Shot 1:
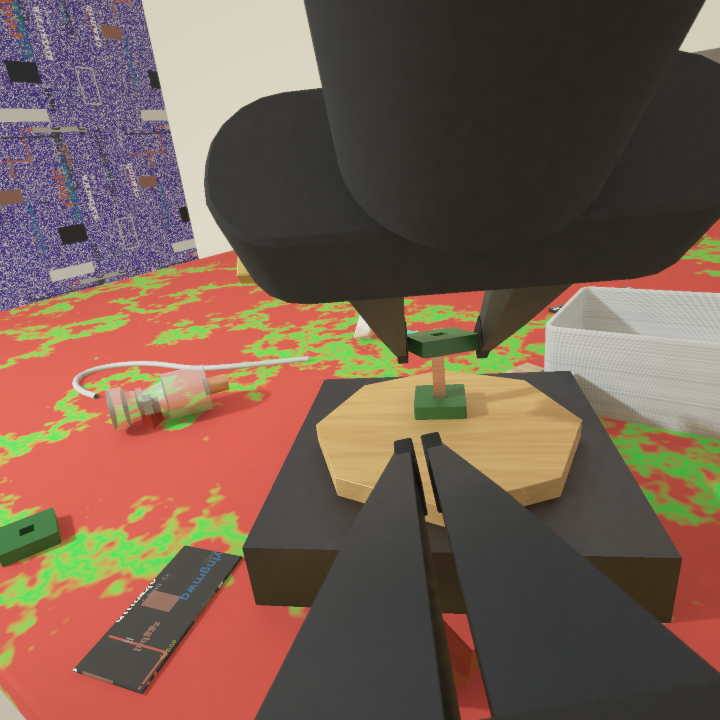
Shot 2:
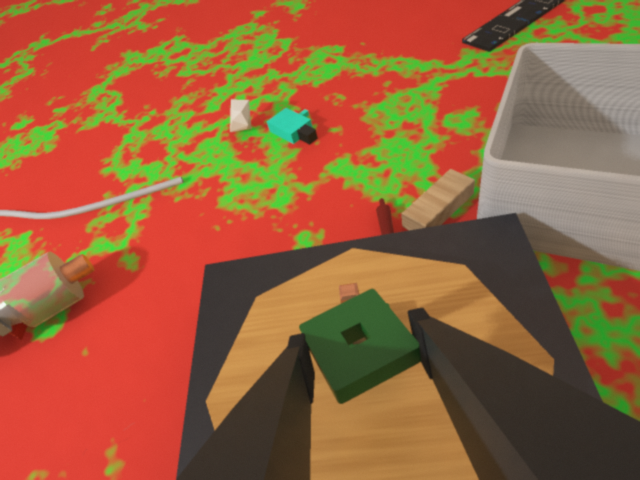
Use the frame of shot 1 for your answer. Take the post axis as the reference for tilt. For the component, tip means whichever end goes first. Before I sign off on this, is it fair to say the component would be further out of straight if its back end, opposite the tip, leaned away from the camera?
Yes

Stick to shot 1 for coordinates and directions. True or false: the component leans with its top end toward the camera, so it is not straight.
False

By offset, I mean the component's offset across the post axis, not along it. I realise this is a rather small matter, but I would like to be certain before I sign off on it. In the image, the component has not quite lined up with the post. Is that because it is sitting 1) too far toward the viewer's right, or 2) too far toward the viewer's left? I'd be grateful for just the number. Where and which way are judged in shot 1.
1

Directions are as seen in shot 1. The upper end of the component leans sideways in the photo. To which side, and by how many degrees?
Left, 2°

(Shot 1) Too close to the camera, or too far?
Too close.

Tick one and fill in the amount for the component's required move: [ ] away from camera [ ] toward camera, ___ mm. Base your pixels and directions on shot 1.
Away from camera, 25.1 mm
